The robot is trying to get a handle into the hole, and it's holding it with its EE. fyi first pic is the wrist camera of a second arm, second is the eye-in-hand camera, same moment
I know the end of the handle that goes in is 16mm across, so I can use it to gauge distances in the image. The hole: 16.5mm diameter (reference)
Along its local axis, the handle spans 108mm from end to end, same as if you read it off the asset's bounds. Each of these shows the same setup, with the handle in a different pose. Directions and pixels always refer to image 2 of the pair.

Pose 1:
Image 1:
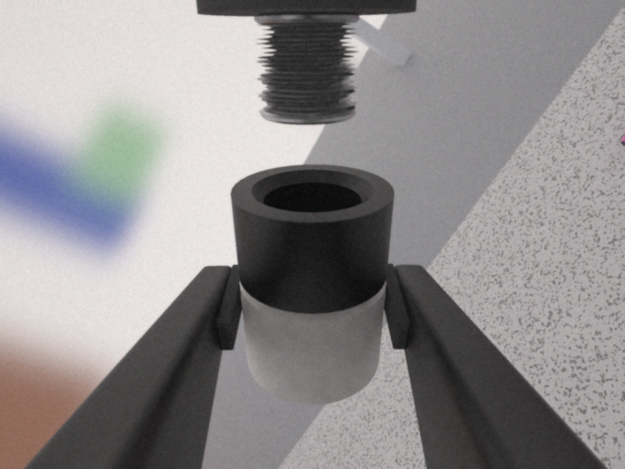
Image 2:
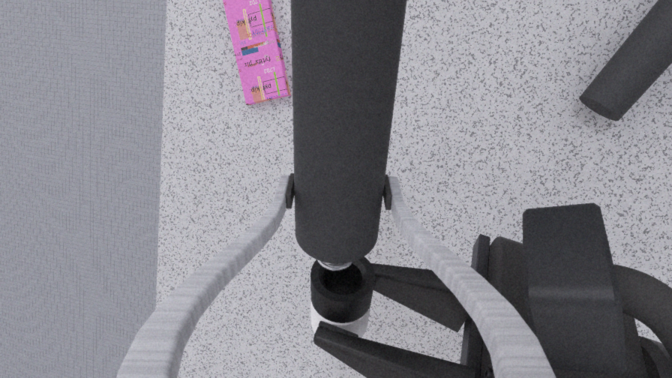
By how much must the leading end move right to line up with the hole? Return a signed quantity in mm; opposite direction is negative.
3.5
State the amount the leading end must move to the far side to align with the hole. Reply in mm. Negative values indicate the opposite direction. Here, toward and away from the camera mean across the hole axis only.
-0.4
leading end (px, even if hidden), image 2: (335, 255)
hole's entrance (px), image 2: (342, 273)

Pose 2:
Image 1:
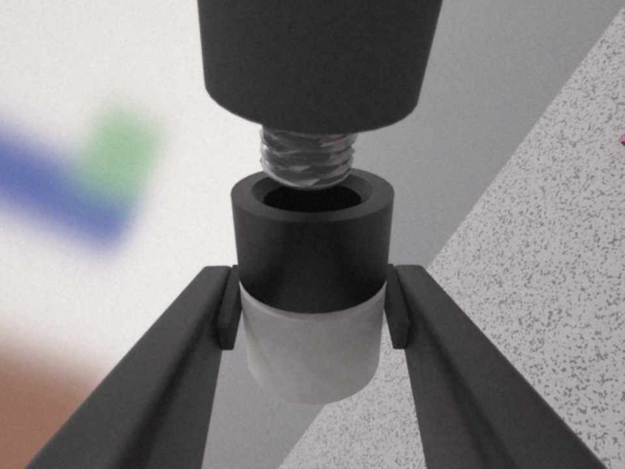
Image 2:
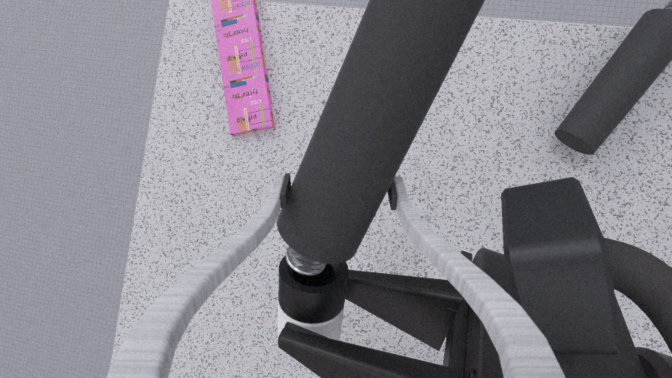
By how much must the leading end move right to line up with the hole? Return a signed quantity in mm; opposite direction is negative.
3.7
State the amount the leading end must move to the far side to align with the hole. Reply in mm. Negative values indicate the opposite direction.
-0.2
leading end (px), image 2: (304, 261)
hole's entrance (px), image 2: (313, 268)
